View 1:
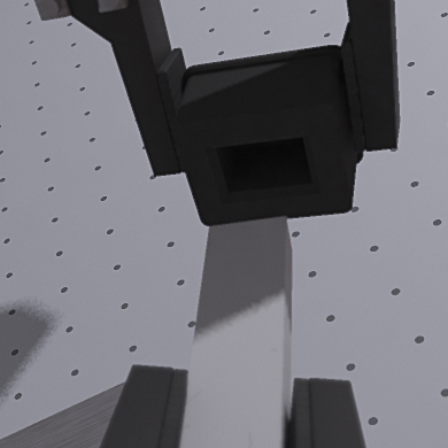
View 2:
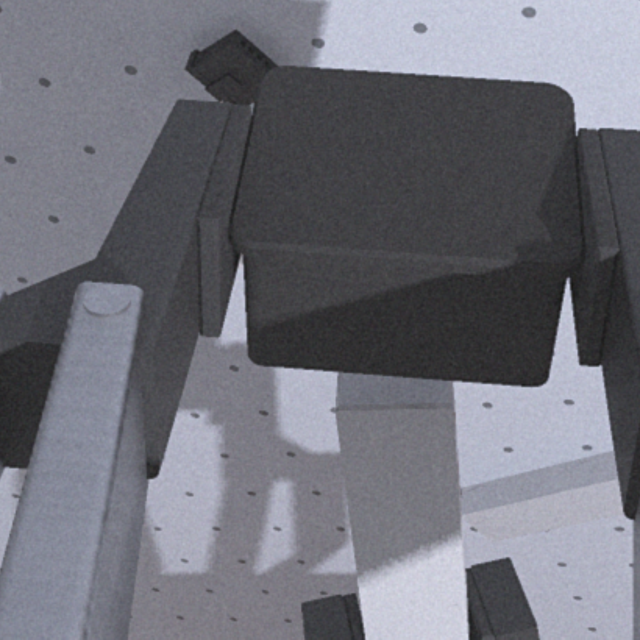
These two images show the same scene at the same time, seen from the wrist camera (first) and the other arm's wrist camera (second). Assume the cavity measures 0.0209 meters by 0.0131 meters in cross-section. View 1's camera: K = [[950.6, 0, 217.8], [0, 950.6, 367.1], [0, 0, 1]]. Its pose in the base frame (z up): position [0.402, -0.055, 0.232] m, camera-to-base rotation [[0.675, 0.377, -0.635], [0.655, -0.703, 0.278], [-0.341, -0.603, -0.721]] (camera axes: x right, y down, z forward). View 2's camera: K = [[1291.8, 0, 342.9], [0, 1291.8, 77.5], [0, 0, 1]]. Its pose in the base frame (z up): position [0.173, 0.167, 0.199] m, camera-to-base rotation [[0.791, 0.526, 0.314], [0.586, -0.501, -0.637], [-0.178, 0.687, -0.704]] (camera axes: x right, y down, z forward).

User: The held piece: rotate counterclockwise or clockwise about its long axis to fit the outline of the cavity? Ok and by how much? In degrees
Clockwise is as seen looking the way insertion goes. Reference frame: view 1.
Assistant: 2° counterclockwise
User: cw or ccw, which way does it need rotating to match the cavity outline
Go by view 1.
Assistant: ccw
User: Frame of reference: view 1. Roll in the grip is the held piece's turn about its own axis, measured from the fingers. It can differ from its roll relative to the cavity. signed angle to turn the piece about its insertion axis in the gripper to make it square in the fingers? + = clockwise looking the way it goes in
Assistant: +14°
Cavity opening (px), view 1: [263, 170]
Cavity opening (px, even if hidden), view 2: [402, 287]
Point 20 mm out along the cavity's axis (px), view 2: [396, 380]
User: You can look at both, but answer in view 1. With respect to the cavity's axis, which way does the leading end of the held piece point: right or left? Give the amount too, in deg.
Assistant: 4° left
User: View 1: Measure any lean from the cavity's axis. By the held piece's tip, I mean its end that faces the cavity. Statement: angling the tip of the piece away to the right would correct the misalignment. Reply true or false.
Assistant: true
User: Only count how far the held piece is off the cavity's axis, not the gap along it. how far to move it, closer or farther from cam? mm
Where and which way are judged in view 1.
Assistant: closer, 1.7 mm
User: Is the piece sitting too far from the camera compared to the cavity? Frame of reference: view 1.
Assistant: Yes
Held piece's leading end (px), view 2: [394, 382]
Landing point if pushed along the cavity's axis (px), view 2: [401, 277]
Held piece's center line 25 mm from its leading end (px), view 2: [405, 495]
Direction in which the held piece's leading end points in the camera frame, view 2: [-0.09, -0.84, -0.54]
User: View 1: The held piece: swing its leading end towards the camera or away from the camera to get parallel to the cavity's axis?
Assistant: Towards
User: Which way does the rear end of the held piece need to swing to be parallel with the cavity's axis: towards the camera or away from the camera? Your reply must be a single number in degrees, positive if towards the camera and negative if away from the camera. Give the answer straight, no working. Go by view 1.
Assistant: -8
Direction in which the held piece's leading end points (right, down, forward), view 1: [0.07, -0.65, 0.76]
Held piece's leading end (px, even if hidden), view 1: [251, 237]
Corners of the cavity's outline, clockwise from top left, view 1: [214, 152], [301, 141], [311, 188], [227, 197]
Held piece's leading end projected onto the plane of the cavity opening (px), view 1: [263, 176]
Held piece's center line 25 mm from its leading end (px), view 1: [246, 305]
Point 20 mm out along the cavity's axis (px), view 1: [252, 223]
